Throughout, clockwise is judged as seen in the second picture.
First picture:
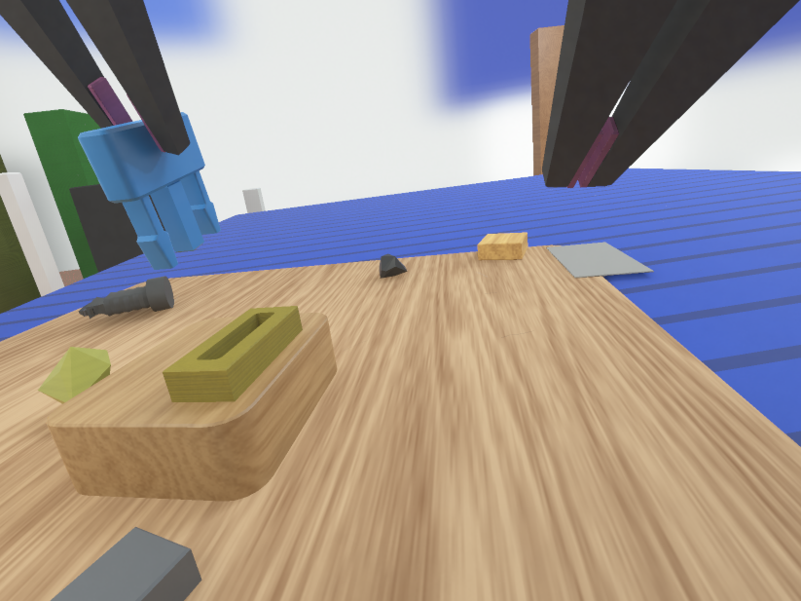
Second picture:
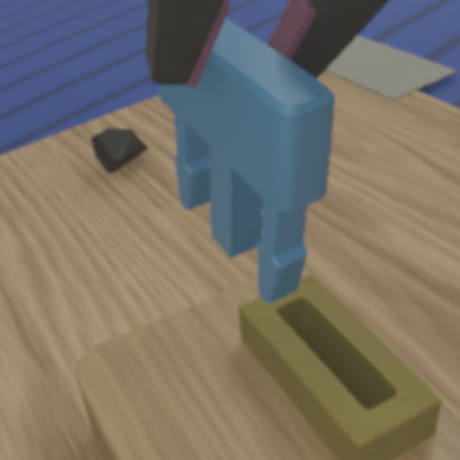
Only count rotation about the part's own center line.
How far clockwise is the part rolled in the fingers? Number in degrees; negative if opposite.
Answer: -14.7

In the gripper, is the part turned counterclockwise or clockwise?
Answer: counterclockwise
